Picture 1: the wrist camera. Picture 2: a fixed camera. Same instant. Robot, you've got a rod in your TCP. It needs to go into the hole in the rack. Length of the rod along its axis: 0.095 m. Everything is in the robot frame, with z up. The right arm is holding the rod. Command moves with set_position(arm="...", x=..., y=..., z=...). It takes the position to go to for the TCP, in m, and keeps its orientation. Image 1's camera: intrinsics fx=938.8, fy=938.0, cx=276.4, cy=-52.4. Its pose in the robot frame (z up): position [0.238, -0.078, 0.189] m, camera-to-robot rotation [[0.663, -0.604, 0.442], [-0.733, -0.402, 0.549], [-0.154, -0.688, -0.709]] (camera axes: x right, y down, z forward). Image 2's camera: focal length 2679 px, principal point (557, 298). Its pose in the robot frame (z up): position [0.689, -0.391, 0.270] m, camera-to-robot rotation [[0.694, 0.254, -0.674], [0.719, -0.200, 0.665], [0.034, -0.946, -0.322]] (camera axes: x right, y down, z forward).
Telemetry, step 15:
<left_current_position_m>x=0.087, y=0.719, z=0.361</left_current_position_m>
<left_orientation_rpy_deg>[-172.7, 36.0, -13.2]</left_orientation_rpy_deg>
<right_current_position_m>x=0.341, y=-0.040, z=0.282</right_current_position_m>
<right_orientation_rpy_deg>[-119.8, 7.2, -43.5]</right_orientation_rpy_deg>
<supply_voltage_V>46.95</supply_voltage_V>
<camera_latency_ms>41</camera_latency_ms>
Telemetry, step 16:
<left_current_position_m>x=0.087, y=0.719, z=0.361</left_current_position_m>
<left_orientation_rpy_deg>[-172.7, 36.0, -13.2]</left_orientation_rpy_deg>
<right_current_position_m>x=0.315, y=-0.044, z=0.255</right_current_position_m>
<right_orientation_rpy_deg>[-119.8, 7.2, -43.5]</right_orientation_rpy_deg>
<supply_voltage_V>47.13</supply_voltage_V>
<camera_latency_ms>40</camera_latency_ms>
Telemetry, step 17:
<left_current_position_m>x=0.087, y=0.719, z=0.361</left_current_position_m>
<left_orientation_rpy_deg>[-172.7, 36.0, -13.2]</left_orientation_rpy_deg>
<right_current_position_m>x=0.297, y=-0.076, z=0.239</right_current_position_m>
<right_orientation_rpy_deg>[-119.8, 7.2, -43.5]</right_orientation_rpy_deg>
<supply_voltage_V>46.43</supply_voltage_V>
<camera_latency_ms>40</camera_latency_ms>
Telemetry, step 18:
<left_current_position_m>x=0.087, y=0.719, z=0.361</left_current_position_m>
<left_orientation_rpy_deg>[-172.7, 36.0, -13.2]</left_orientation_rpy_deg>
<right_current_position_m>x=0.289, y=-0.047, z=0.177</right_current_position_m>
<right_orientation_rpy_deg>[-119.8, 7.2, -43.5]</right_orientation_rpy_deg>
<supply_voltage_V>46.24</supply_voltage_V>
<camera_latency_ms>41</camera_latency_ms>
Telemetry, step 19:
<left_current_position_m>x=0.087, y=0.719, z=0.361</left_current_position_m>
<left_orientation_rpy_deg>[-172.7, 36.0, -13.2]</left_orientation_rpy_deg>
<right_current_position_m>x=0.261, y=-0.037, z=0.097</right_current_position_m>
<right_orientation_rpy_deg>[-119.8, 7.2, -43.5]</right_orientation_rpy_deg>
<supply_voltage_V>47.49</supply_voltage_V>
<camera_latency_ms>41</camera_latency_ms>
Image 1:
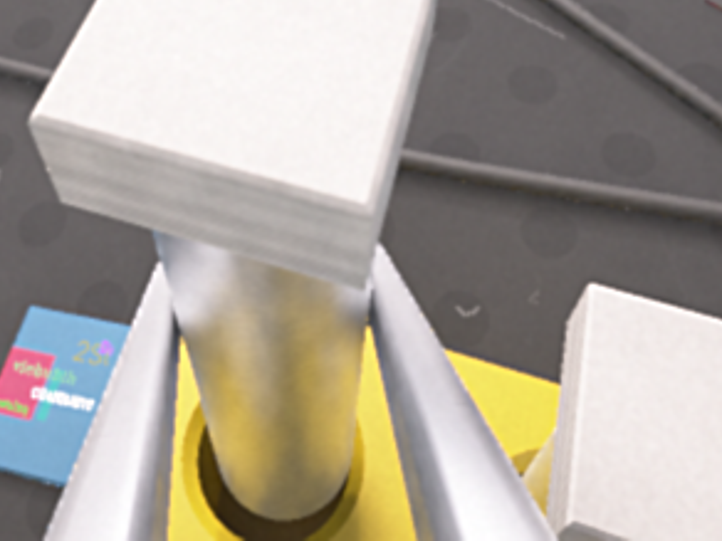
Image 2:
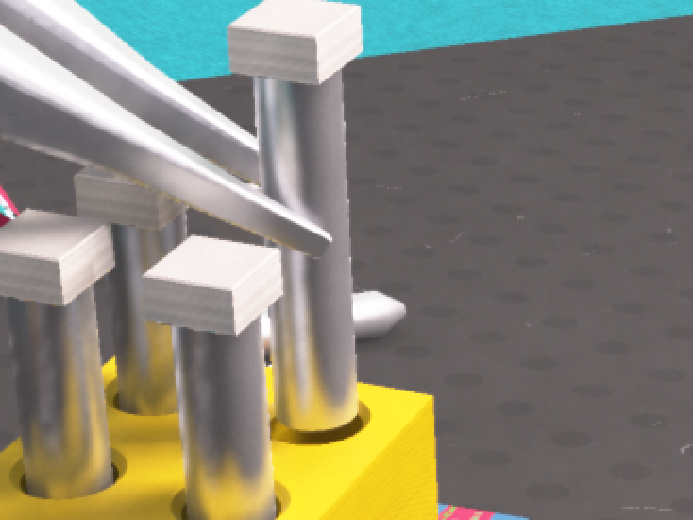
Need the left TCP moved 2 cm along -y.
set_position(arm="left", x=0.087, y=0.699, z=0.361)
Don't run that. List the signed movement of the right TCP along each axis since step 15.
x=-0.080, y=0.003, z=-0.185
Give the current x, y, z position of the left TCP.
x=0.087, y=0.719, z=0.361
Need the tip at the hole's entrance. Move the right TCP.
set_position(arm="right", x=0.259, y=-0.036, z=0.096)
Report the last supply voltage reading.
47.49 V
